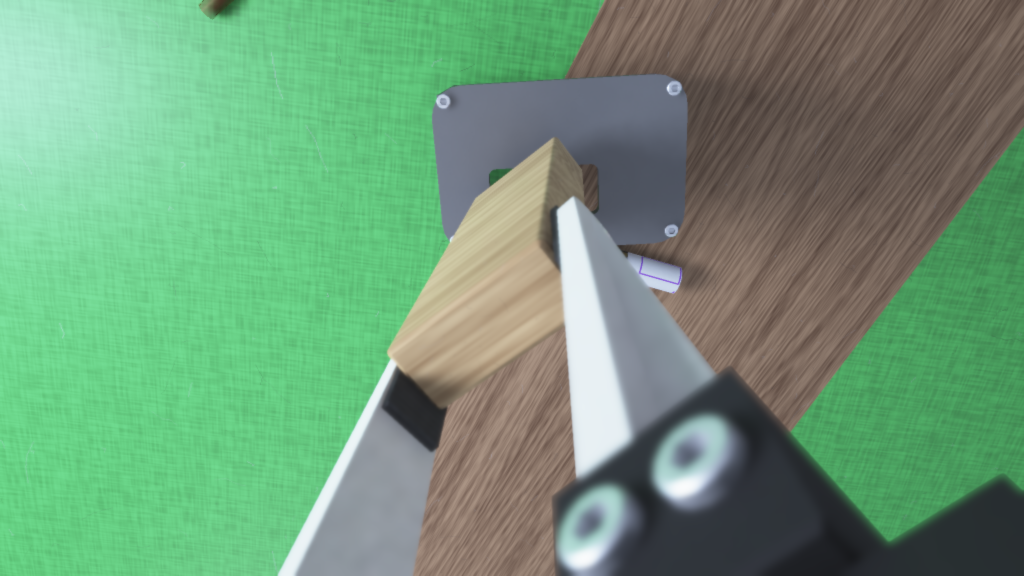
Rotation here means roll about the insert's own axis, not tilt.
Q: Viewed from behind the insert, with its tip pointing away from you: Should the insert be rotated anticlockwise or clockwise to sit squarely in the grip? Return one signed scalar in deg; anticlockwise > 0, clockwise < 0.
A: 4
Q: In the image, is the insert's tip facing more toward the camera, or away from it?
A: away
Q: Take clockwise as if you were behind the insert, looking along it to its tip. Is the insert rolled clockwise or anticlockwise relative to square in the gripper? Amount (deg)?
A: clockwise, 4°
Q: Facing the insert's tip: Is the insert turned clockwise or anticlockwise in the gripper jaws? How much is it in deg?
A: anticlockwise, 4°
